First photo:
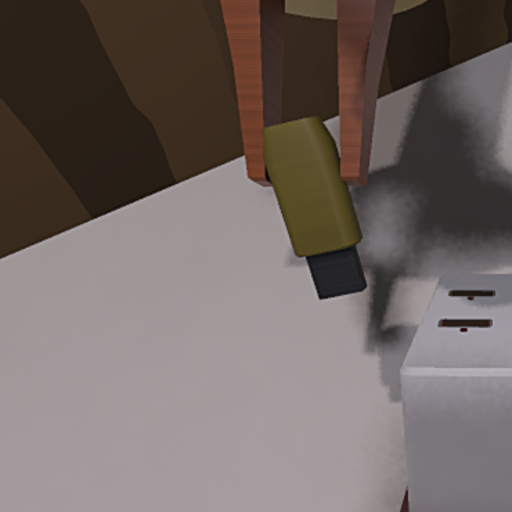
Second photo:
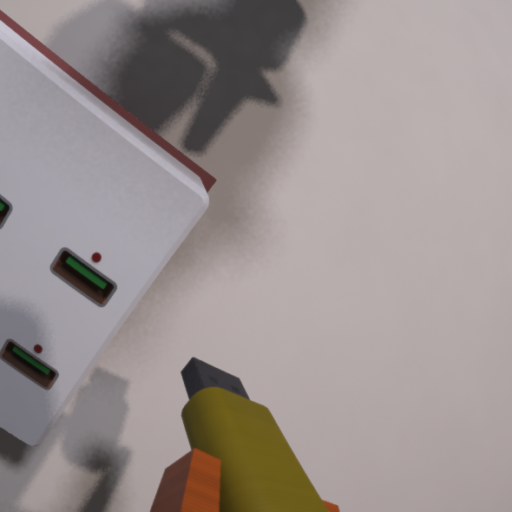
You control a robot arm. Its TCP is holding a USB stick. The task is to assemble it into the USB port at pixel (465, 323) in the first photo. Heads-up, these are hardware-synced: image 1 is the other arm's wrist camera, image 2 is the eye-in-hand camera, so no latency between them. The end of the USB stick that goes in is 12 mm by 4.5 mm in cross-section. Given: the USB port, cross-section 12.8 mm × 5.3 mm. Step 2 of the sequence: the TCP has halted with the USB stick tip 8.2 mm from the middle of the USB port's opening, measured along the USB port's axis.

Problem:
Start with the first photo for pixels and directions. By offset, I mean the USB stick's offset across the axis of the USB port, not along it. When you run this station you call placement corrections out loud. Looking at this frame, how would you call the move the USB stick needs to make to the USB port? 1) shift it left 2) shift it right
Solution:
2
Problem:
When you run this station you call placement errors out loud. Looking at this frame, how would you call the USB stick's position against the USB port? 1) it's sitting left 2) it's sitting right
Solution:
1
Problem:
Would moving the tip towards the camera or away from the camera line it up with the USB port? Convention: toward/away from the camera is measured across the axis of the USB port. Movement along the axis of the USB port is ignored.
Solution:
towards
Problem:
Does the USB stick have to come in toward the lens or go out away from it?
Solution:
in
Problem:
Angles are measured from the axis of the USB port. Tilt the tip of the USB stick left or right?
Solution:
Left
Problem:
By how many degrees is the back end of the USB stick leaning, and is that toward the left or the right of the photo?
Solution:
11°, toward the left.
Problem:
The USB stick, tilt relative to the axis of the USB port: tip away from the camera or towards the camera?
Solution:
towards
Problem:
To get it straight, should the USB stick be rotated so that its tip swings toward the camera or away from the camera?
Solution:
Away from the camera
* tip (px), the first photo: (343, 293)
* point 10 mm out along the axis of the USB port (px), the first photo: (464, 286)
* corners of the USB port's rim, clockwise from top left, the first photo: (442, 319), (490, 319), (489, 326), (439, 326)
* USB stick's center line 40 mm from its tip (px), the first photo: (295, 134)
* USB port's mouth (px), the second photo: (83, 277)
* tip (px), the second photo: (210, 375)
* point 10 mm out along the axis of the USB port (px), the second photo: (71, 294)
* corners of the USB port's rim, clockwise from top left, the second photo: (64, 249), (115, 286), (102, 305), (51, 269)
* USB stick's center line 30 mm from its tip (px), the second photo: (260, 490)
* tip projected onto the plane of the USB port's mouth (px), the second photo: (207, 356)
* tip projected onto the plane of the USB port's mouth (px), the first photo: (346, 323)
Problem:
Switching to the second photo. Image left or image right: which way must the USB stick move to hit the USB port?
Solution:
Image left
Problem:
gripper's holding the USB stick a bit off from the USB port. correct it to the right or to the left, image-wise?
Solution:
to the left
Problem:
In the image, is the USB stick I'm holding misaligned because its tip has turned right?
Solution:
No
